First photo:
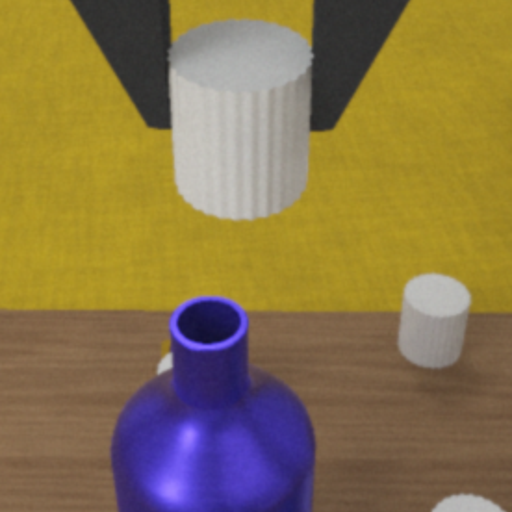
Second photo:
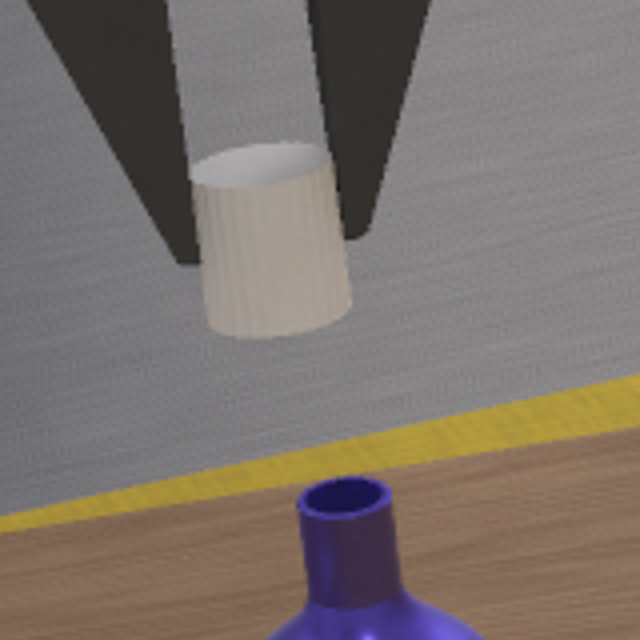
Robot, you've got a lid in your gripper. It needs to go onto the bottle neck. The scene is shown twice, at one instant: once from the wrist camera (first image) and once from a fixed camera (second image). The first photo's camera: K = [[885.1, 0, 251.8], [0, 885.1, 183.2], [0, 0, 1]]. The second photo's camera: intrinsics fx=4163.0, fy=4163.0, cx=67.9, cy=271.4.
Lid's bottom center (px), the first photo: (241, 177)
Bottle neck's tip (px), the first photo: (208, 321)
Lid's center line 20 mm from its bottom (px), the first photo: (240, 59)
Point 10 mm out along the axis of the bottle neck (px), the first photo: (207, 275)
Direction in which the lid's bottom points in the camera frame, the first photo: [0.00, 0.79, 0.62]
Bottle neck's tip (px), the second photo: (343, 496)
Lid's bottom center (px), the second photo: (279, 313)
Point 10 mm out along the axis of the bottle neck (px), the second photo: (335, 430)
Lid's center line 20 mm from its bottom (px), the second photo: (260, 171)
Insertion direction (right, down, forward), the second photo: [0.14, 0.92, 0.37]
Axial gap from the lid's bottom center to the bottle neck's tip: 28.5 mm
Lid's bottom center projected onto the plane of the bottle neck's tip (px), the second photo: (304, 504)
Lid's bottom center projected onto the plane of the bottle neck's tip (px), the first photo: (242, 319)
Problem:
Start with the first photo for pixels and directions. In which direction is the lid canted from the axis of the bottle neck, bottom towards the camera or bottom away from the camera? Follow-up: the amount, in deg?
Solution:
Away, 4 deg
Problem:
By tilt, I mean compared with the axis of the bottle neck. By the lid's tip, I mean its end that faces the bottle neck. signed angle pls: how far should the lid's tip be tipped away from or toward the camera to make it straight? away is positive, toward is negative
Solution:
-4°
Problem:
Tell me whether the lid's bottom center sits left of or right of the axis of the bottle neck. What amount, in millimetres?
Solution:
Right, 5.6 mm
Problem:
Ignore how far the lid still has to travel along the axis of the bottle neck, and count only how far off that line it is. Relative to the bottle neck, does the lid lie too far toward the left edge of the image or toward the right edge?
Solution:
It lies too far toward the right edge.
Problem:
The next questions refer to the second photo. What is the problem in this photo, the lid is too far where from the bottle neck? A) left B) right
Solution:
A
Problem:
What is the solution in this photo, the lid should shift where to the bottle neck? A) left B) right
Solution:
B
